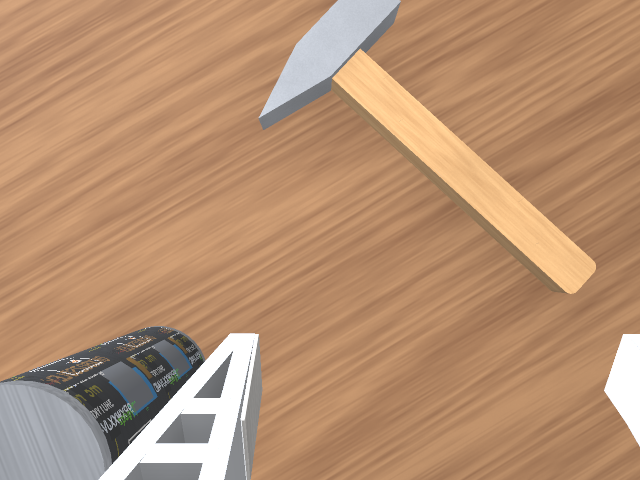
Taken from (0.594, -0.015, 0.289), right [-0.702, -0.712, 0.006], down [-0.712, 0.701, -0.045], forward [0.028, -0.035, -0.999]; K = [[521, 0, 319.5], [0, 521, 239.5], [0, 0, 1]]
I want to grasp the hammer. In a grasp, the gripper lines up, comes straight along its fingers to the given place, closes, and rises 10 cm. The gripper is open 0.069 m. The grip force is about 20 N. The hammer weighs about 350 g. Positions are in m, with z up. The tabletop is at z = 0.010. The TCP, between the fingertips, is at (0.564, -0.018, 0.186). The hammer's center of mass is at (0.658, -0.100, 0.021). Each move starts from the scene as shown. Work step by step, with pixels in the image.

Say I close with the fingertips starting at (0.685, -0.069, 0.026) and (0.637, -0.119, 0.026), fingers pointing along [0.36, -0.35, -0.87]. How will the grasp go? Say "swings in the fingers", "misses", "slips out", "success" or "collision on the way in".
Open fingertips: (268, 61) and (402, 62)
Their height above the table: 0.016 m
Way in: clear.
The fingers overlap it by 0.013 m from their tips.
They meet a corner or a slope.
That's too steep for friction to hold.
Answer: slips out

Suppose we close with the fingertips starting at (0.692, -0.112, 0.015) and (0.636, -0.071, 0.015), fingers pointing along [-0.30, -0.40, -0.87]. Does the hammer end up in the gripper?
Open fingertips: (318, 7) and (336, 133)
Their height above the table: 0.005 m
Way in: clear.
The fingers overlap it by 0.025 m from their tips.
Width at the pads: 0.042 m
Once gripped, the pads press on it about 10° from head-on.
Weight: about 350 g
Center of mass: (346, 61)
The pads can hold that.
Answer: Yes.

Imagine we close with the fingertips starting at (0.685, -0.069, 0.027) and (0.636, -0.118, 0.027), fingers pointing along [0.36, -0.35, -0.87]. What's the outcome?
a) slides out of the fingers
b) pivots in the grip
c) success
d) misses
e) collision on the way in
Open fingertips: (267, 62) and (402, 63)
Their height above the table: 0.017 m
Way in: clear.
The fingers overlap it by 0.011 m from their tips.
They meet a corner or a slope.
That's too steep for friction to hold.
Answer: a
